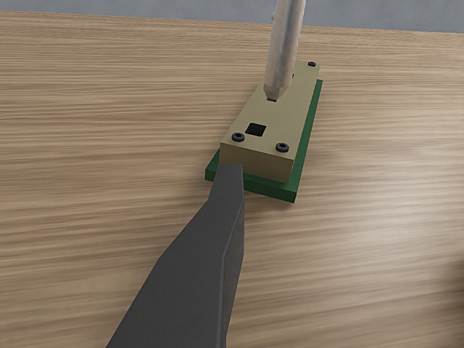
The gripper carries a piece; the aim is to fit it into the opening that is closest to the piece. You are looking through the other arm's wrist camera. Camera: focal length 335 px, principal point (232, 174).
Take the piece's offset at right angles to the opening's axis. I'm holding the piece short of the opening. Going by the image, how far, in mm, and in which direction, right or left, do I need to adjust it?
5.2 mm, left
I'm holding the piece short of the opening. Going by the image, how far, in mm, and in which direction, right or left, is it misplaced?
5.2 mm, right
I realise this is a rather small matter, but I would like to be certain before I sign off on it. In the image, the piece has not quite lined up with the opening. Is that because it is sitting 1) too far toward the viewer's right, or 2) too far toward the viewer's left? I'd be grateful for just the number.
1
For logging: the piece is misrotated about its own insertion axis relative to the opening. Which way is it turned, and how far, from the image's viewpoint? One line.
clockwise 13 degrees
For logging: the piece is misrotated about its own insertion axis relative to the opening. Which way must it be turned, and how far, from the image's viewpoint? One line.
counterclockwise 13 degrees
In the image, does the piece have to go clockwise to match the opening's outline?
No.
